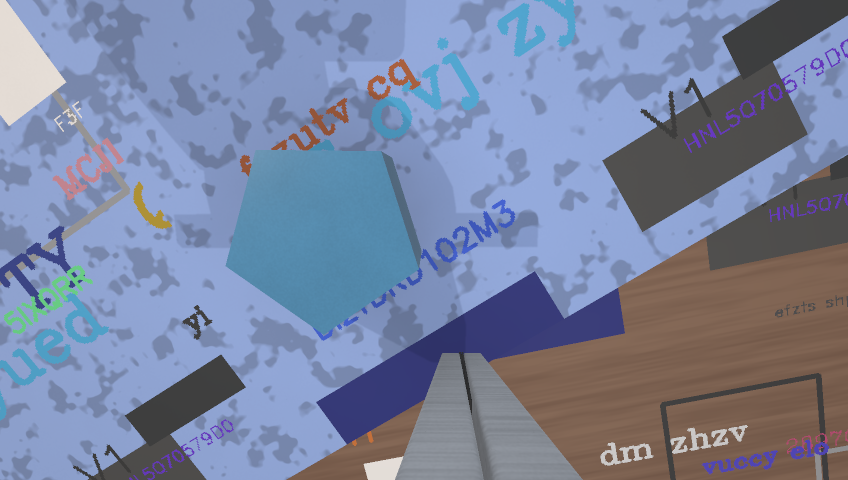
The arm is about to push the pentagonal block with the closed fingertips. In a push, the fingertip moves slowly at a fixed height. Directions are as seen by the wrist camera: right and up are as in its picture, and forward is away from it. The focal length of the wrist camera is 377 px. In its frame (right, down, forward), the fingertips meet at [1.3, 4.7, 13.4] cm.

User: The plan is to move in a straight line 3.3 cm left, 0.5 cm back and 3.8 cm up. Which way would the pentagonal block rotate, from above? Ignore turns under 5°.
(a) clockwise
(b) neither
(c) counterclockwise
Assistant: b
